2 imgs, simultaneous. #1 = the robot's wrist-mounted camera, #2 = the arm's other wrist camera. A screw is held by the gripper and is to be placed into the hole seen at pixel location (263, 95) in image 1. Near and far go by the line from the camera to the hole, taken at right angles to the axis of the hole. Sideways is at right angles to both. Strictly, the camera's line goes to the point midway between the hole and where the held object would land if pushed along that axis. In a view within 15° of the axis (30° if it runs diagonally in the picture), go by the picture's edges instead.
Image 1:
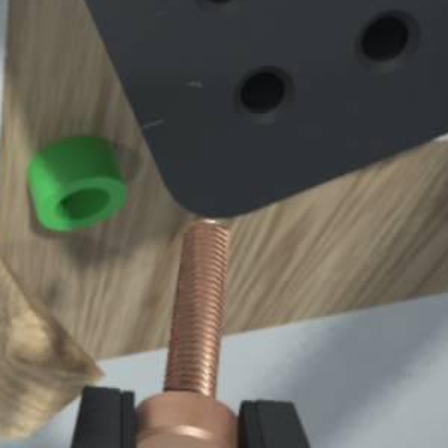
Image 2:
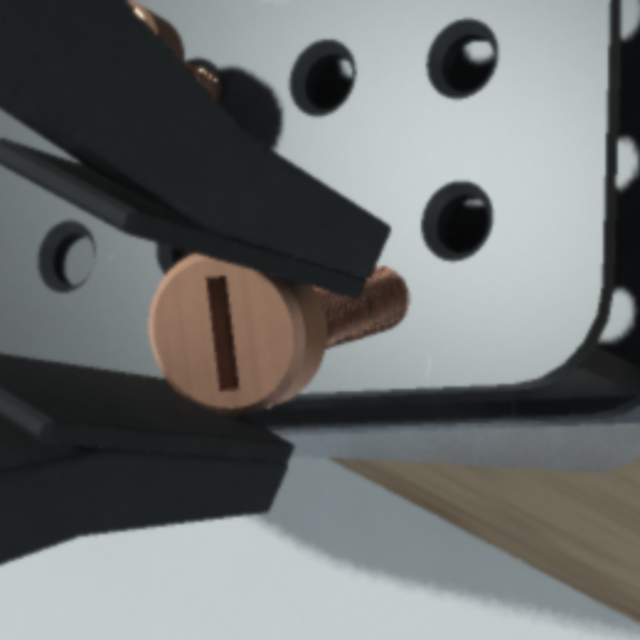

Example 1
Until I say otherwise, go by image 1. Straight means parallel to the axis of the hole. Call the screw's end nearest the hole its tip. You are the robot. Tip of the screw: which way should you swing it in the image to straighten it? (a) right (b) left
b
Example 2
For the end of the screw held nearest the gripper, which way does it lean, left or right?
left
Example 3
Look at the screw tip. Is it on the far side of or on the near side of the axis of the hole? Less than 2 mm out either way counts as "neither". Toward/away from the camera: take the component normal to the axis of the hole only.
Far side
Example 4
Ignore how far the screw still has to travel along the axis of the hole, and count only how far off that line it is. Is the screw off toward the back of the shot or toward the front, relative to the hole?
Toward the back
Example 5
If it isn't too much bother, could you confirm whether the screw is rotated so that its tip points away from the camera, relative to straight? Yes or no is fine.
No
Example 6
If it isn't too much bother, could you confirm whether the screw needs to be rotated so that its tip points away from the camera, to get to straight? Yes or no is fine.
Yes
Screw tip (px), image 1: (206, 234)
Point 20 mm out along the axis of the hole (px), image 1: (295, 149)
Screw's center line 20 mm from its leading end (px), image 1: (193, 357)
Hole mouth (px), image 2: (457, 221)
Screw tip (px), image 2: (379, 298)
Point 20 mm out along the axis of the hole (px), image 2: (354, 162)
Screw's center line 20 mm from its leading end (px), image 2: (297, 317)
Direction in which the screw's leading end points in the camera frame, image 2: [0.17, -0.25, 0.95]
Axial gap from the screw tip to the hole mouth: 23 mm
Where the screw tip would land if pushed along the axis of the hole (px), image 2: (495, 348)
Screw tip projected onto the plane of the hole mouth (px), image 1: (184, 164)
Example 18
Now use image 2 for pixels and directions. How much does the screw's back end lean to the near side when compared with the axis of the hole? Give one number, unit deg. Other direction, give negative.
19
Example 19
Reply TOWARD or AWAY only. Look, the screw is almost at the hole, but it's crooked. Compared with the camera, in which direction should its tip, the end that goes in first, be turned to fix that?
TOWARD
